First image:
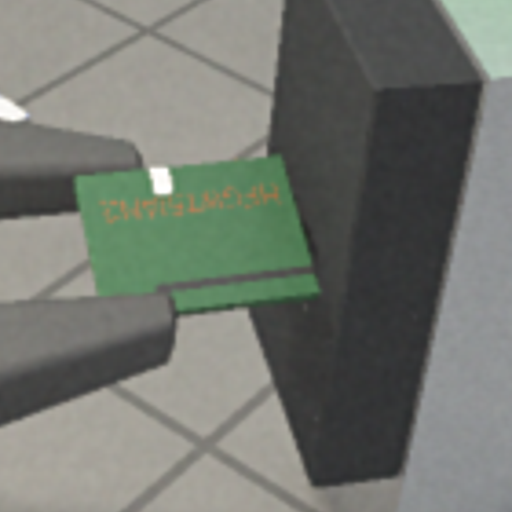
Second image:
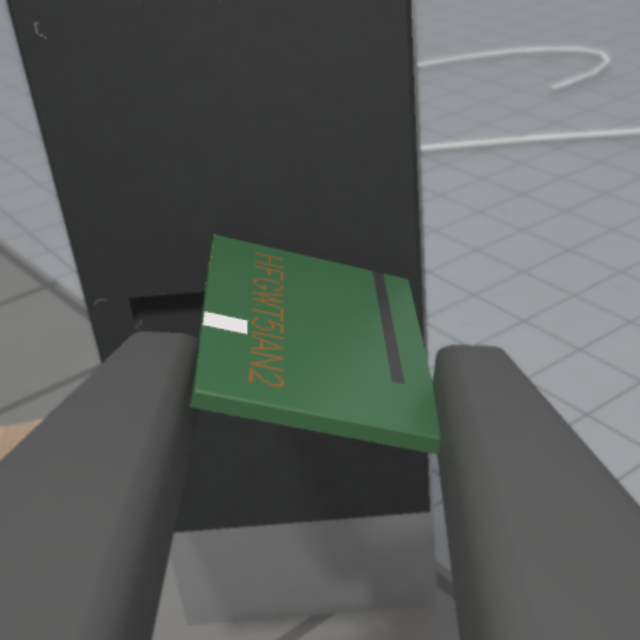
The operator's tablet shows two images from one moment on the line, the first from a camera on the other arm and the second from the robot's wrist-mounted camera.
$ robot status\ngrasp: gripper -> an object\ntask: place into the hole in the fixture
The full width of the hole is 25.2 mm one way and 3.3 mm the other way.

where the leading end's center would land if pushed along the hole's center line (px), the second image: (310, 253)
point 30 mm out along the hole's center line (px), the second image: (208, 448)
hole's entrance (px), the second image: (230, 301)
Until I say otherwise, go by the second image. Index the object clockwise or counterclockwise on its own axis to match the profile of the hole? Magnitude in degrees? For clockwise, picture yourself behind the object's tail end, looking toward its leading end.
counterclockwise, 20.5 degrees
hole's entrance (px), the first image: (295, 209)
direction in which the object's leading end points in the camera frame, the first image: [0.95, -0.11, 0.29]
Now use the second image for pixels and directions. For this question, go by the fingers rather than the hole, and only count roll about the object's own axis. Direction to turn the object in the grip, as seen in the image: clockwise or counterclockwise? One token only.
counterclockwise
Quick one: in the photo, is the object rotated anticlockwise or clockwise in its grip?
It's rotated clockwise in its grip.
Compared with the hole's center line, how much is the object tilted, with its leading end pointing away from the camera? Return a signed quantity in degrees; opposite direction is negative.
0.1
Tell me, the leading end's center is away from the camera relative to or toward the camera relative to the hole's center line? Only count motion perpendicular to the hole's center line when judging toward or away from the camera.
toward
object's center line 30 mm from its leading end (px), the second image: (320, 411)
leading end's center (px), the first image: (299, 225)
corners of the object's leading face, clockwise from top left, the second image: (214, 233), (407, 278), (402, 293), (210, 249)
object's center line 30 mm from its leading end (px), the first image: (102, 248)
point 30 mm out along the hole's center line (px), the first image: (107, 226)
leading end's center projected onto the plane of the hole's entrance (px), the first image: (318, 223)
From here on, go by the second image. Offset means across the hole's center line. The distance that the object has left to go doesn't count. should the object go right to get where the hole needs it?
no
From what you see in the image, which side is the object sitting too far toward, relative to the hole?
The right
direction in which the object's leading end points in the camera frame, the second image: [-0.07, -0.55, 0.83]
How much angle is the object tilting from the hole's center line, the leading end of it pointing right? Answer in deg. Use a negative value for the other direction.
-1.7
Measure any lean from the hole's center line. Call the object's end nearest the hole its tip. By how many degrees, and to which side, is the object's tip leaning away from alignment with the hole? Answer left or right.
1.7 degrees, left
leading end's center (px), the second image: (310, 264)
